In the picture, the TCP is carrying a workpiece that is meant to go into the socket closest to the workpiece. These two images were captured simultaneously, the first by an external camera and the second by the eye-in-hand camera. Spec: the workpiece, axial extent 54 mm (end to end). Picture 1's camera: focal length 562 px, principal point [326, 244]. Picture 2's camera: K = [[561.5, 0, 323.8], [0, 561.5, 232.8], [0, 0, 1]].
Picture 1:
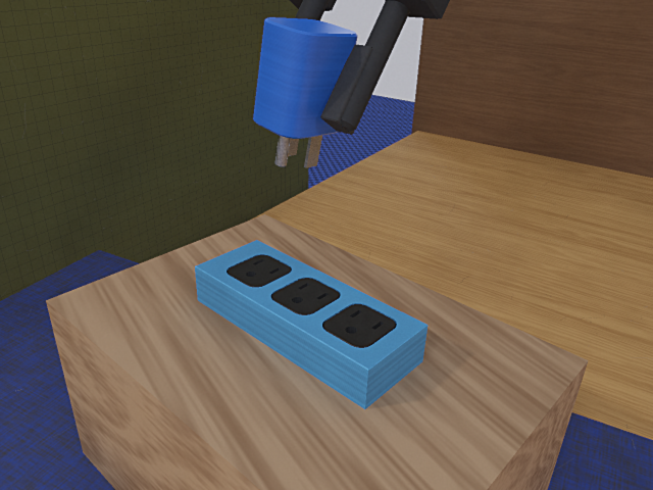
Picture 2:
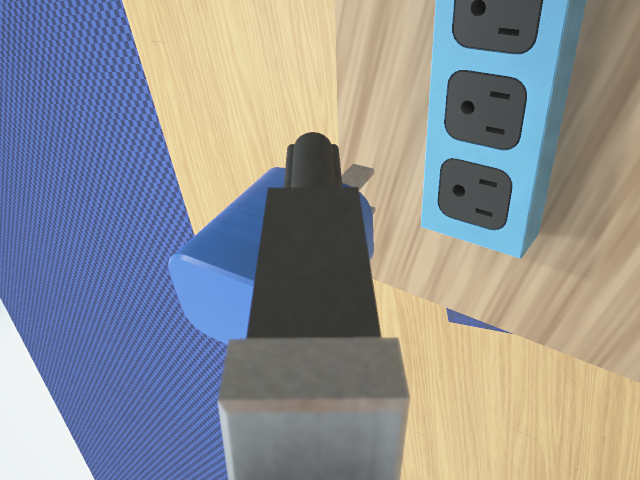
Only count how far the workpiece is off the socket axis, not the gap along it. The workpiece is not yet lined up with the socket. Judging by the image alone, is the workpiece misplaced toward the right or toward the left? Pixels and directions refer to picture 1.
Toward the left

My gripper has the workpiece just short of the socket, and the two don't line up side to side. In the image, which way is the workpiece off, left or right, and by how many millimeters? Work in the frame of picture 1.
Left, 7.1 mm

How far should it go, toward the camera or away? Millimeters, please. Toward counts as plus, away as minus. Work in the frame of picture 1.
-7.5 mm

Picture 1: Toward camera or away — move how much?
7.5 mm away from the camera.

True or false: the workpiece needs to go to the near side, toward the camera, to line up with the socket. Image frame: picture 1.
False

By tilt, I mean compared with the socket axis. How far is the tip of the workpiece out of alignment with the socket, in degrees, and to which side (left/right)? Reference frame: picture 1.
8 degrees, left

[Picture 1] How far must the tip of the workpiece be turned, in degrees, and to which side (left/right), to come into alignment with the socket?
8 degrees, right

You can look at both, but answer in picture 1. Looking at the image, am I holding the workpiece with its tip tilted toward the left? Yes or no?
Yes
